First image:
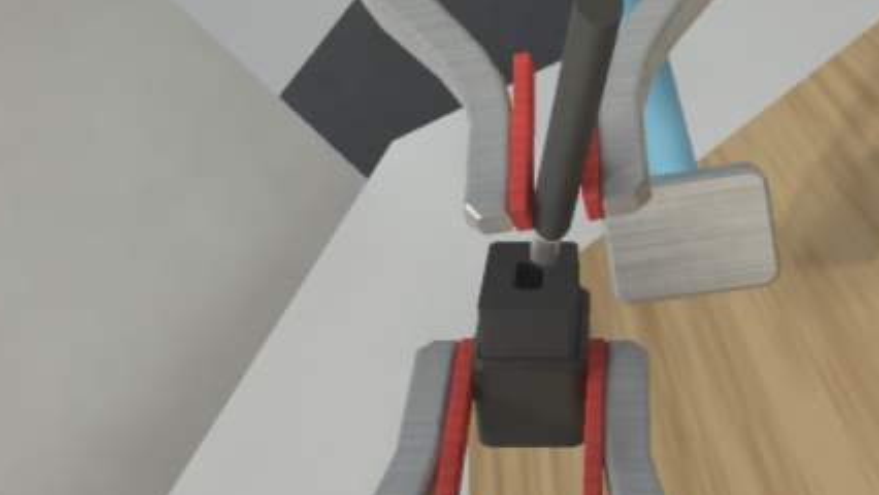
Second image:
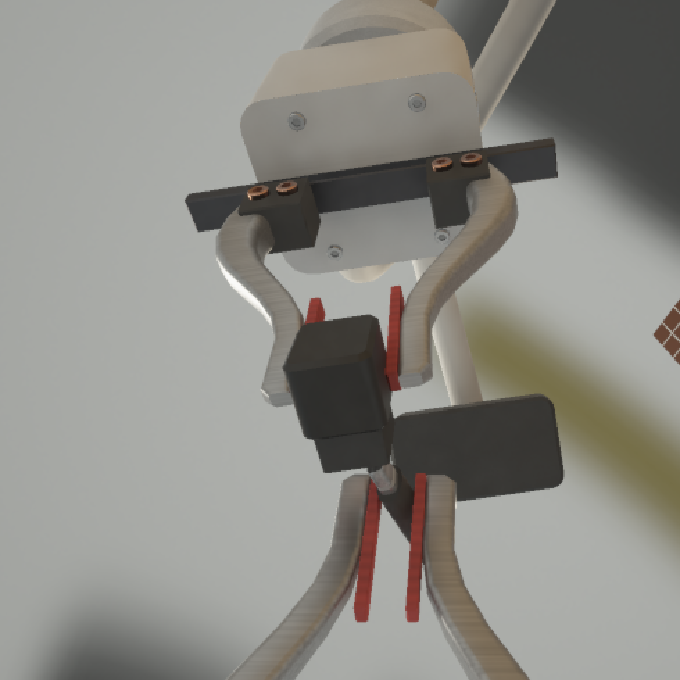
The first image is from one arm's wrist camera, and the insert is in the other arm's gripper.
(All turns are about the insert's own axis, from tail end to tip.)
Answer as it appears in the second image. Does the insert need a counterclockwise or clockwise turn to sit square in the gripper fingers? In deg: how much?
Clockwise, 4°
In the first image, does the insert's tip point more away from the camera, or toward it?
Away
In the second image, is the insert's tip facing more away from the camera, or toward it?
Toward
